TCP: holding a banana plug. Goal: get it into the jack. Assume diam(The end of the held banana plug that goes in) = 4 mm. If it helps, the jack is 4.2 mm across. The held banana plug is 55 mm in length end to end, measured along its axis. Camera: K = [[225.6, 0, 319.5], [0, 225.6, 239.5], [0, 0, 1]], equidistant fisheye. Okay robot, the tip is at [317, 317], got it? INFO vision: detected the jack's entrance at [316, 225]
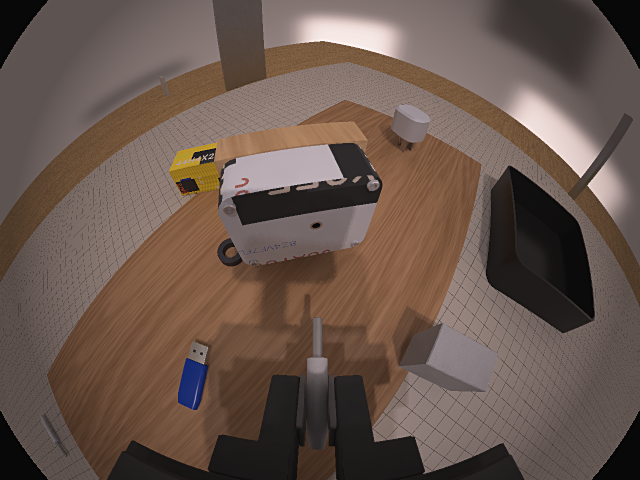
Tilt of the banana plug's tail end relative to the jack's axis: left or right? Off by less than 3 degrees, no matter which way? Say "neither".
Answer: Left

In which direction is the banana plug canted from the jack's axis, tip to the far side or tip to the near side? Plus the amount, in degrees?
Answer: 9.9 degrees to the far side

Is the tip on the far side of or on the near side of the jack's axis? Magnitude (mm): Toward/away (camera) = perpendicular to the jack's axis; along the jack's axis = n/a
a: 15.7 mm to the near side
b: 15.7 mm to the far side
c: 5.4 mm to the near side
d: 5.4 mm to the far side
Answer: d

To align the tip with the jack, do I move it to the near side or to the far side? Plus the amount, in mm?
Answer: 5.4 mm to the near side
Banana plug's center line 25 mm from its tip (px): [317, 375]
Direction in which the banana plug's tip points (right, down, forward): [0.00, -0.77, 0.64]
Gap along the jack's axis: 42.0 mm
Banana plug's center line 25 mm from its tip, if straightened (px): [332, 374]
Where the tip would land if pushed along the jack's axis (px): [298, 236]
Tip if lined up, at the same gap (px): [340, 309]
